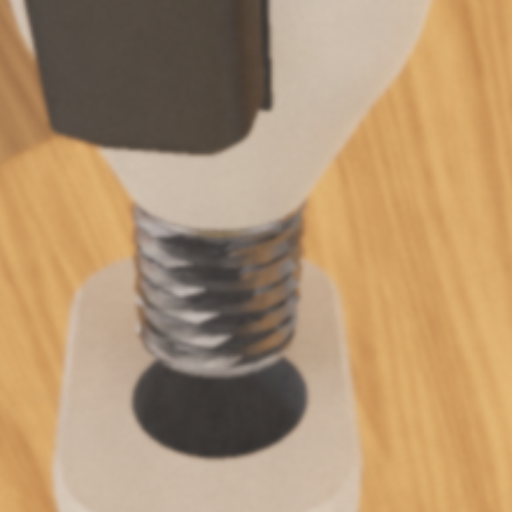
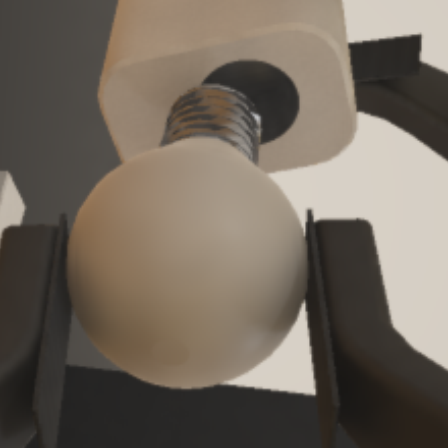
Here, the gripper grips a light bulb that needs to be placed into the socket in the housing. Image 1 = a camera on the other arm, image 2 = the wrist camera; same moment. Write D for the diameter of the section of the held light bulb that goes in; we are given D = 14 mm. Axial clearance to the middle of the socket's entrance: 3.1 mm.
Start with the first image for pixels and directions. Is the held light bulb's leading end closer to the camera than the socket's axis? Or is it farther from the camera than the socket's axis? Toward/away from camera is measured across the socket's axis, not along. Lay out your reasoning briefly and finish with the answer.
The first image: leading end at (217, 331), socket at (219, 396)
The second image: leading end at (214, 122), socket at (247, 104)
Let g be the gap along the axis, d the offset away from the first image's camera, and s the offset to the right in the first image
s ≈ 0.0 mm
In the first image it looks 5.5 mm out along the axis: 0.74 g + 0.67 d = 5.5
In the second image it looks -4.7 mm across the axis (right is positive): -0.96 d - 0.27 s = -4.7
Solving: g = 3.0 mm, d = 4.9 mm
=> Farther
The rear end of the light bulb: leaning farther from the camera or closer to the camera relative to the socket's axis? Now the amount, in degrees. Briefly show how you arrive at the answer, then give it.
Leading end at (217, 331)
10 mm back along its center line: (218, 228)
If it were straight, that would be at (212, 232)
The difference has a component of 4.4 px farther from the camera
At about 7.3 px/mm, that's 4.4 / 7.3 = 0.6 mm
Its rear end leans asin(0.6 / 10) = 3° that way, so its leading end points closer to the camera
=> Farther, 3°
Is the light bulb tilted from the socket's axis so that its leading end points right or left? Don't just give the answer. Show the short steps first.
Leading end at (217, 331)
10 mm back along its center line: (218, 228)
If it were straight, that would be at (212, 232)
The difference has a component of 5.7 px right
At about 12.55 px/mm, that's 5.7 / 12.55 = 0.5 mm
Its rear end leans asin(0.5 / 10) = 3° that way, so its leading end points left
=> Left
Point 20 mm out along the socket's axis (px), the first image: (210, 189)
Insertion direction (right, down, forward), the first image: [0.04, 0.65, 0.75]
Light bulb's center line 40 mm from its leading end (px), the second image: (177, 316)
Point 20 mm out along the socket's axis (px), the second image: (246, 190)
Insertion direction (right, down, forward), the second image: [0.06, -0.64, 0.77]
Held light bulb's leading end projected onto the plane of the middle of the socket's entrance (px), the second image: (215, 111)
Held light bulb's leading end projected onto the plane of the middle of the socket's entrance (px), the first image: (218, 358)
